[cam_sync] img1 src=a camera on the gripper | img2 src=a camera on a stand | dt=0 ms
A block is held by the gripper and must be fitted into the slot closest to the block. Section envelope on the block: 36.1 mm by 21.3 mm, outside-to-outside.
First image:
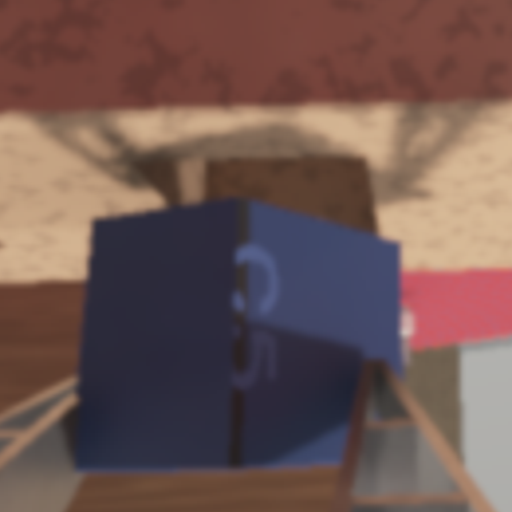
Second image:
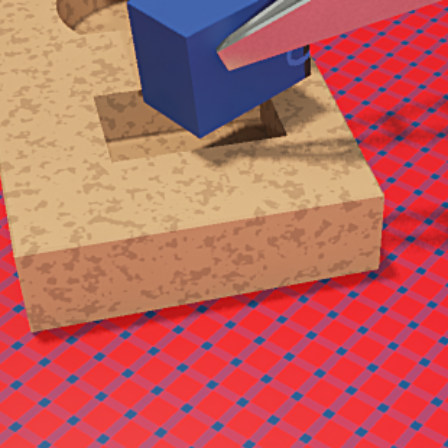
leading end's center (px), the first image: (257, 230)
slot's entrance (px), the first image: (272, 204)
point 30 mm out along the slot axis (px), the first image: (263, 439)
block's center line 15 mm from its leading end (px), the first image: (253, 354)
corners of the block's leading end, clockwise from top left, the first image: (91, 217), (239, 195), (400, 241), (271, 256)
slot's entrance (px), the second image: (189, 115)
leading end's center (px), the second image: (228, 89)
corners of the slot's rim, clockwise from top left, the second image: (93, 96), (259, 73), (287, 135), (111, 162)
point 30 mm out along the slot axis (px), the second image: (181, 6)
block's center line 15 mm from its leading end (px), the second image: (222, 35)
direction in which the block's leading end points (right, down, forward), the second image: [0.02, 0.68, 0.73]
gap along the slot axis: 6 mm
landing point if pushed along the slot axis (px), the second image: (229, 109)
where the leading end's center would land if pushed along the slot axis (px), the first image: (259, 184)
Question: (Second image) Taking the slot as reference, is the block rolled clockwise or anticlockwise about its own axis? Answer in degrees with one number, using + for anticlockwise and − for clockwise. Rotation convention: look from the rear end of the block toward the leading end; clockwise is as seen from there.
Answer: 27.6
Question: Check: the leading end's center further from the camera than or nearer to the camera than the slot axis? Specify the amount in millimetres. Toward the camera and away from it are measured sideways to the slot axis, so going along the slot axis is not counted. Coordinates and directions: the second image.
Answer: 2 mm further
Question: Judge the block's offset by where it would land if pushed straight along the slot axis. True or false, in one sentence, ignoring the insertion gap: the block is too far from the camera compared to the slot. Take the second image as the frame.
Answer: True, it is too far from the camera.
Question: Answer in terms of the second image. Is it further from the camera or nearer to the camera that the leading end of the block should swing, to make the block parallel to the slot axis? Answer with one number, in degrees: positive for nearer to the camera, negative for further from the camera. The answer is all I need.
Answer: 0.6
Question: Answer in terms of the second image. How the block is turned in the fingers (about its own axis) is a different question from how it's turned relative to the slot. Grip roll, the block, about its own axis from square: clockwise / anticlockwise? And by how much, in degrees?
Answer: 27.6 degrees anticlockwise
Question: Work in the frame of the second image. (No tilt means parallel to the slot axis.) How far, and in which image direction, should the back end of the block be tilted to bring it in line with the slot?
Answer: 3.4° to the right
